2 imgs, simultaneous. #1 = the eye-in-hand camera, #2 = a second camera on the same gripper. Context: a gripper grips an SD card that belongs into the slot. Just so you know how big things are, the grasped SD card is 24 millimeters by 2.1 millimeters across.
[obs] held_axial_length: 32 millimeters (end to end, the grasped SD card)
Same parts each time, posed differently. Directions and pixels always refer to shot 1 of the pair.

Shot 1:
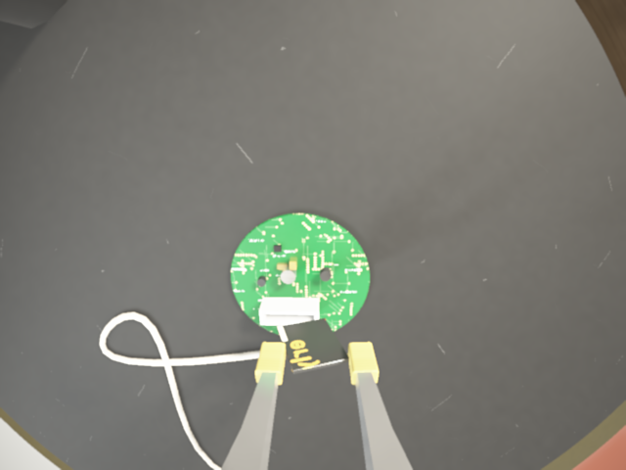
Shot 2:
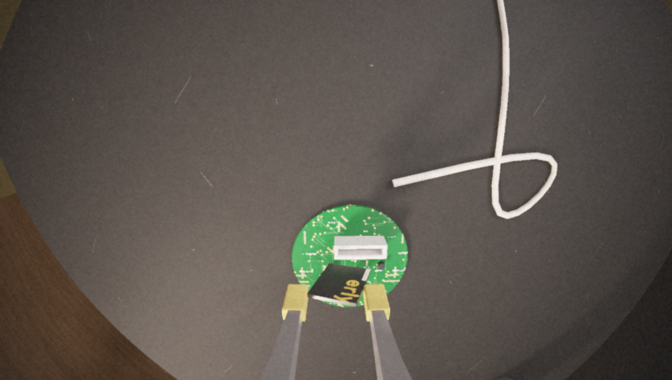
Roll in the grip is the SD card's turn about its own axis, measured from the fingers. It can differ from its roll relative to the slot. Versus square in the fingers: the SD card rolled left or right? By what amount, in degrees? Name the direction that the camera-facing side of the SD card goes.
right, 0.1°
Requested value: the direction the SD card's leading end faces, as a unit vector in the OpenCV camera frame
[-0.30, -0.32, 0.90]

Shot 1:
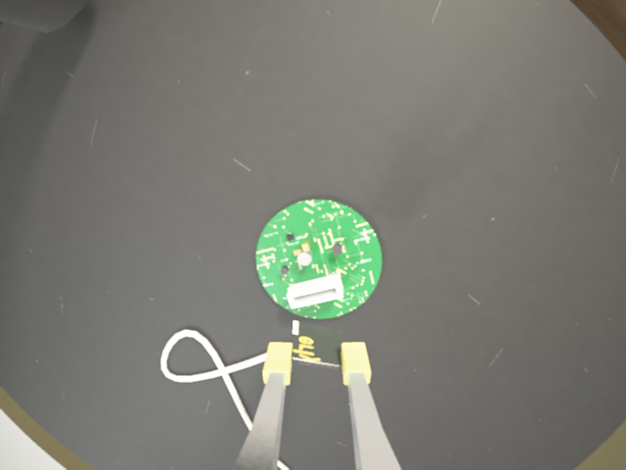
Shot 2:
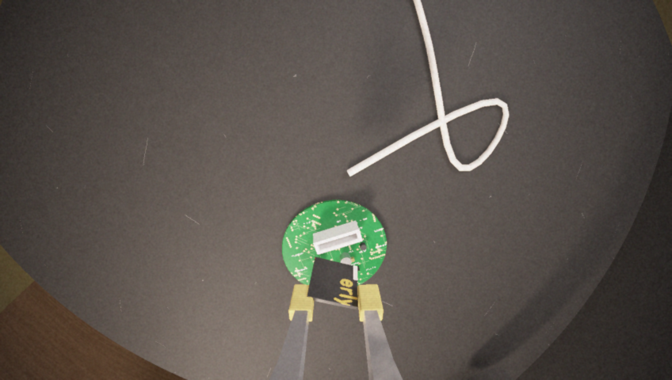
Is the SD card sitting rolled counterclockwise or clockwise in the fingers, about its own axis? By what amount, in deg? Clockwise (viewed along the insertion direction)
clockwise, 14.1°
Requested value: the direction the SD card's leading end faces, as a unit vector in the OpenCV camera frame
[-0.05, -0.21, 0.98]

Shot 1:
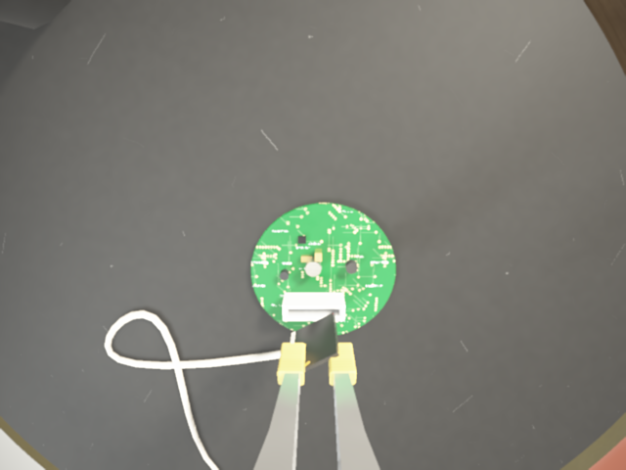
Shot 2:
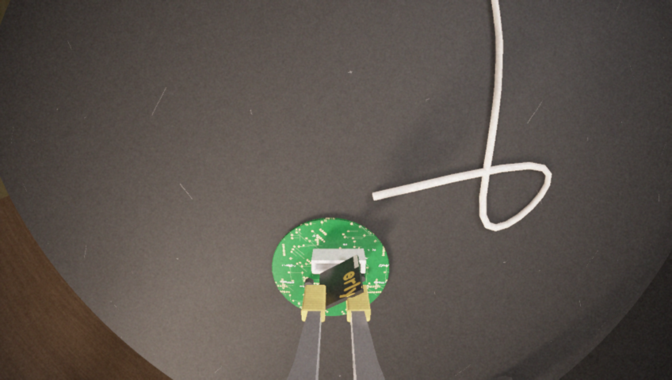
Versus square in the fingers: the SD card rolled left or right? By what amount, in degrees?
left, 31.5°
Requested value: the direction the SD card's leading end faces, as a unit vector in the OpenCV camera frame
[0.00, -0.29, 0.96]

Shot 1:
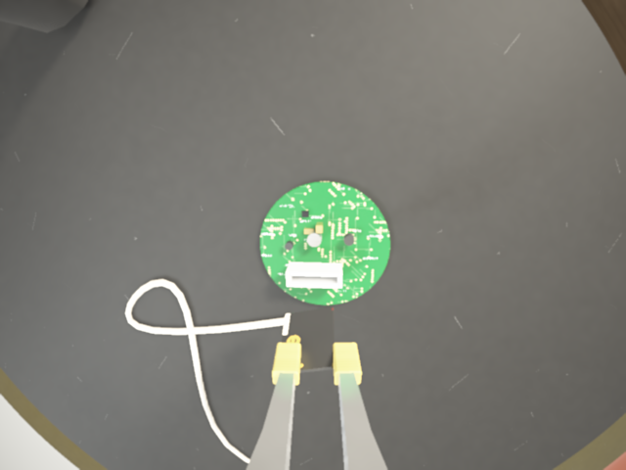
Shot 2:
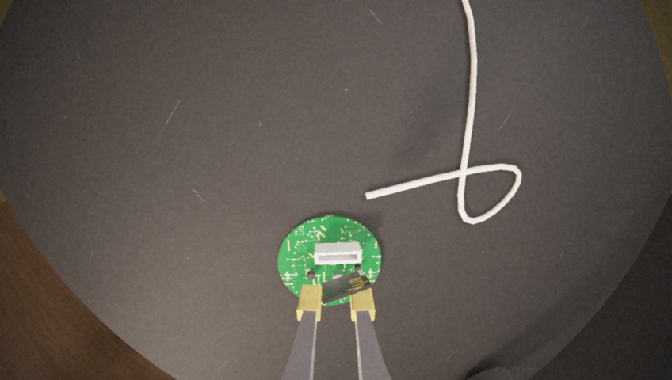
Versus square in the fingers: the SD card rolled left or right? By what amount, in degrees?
left, 18.8°
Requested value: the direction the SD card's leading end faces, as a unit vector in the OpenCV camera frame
[0.05, -0.62, 0.78]

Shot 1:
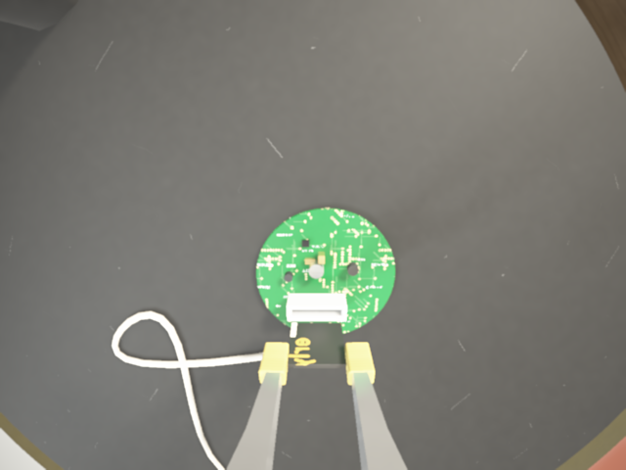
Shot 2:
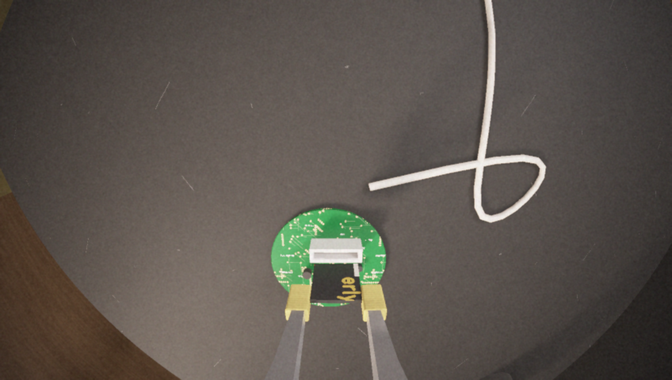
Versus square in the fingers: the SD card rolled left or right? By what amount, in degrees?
0.0°
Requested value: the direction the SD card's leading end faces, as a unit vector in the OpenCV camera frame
[0.00, -0.29, 0.96]

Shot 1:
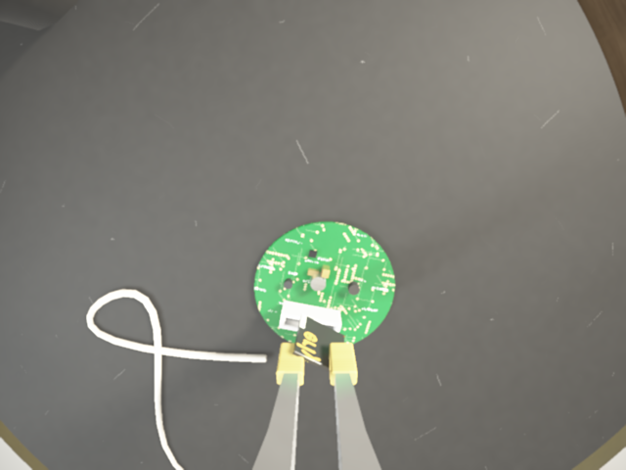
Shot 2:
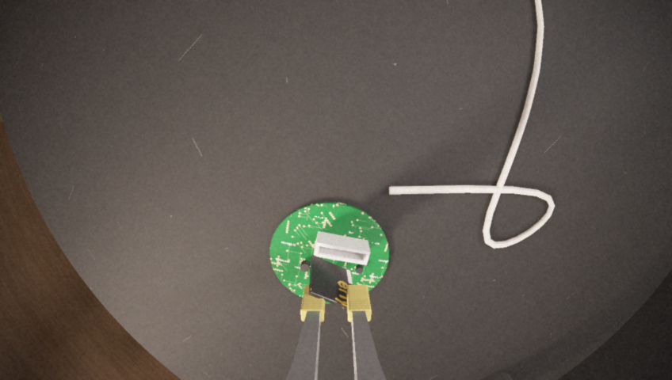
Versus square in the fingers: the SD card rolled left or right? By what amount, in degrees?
right, 30.1°
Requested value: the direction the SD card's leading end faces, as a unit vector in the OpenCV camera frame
[0.05, -0.25, 0.97]
